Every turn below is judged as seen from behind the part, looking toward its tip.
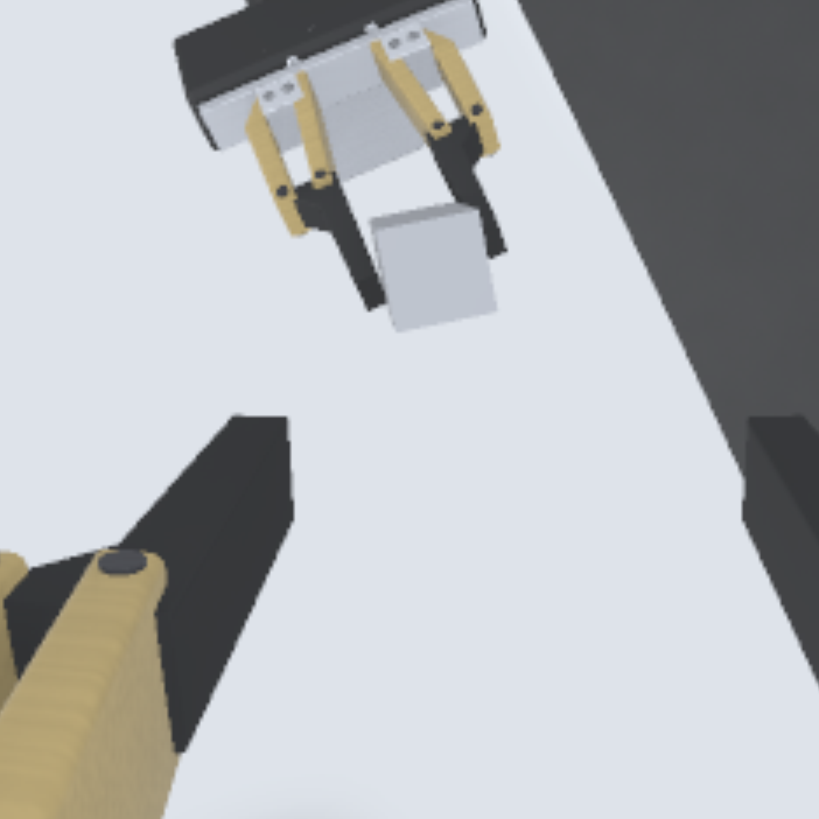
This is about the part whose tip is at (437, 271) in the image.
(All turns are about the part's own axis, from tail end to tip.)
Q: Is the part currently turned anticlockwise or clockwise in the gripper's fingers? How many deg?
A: anticlockwise, 12°

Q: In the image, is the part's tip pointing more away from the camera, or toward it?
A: toward
